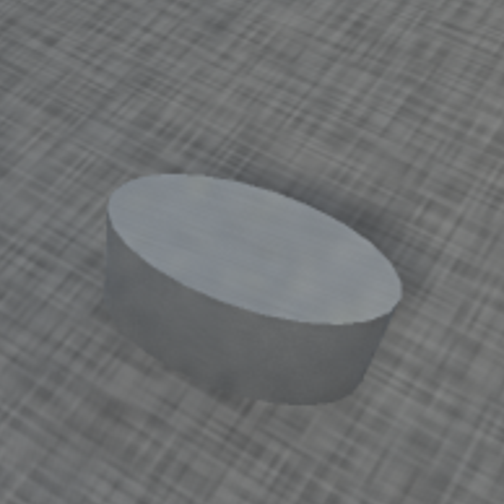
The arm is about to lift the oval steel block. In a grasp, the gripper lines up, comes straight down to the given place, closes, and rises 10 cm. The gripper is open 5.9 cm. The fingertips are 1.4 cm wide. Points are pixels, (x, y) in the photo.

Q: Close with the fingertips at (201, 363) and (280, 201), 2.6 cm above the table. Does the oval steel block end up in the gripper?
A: Yes
